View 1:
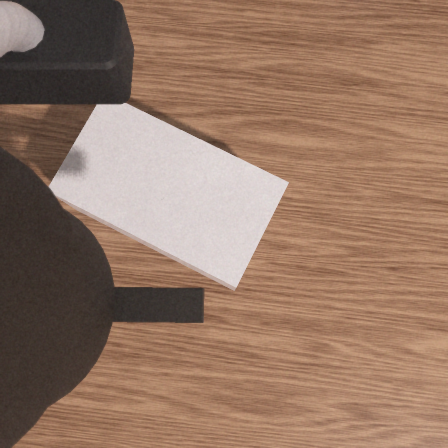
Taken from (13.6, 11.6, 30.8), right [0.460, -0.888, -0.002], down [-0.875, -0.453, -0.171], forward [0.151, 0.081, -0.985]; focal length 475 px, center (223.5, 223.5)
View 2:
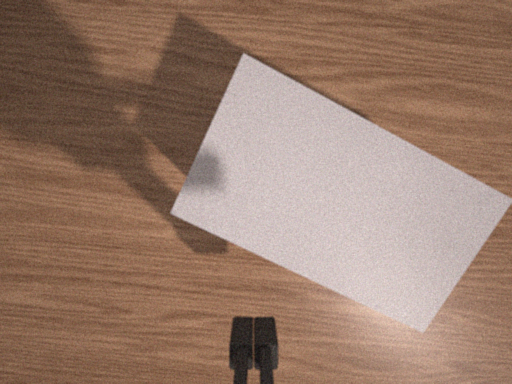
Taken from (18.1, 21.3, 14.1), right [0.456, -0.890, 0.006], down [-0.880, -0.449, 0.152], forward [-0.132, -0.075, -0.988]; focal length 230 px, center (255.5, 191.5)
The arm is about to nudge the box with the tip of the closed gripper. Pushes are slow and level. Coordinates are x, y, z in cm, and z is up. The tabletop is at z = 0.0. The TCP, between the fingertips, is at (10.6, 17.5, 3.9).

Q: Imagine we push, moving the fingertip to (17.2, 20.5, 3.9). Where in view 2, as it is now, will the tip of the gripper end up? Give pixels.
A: (262, 181)

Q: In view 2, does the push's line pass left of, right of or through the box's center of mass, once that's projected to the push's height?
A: Left of it

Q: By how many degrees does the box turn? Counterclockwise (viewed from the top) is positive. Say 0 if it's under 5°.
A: -29
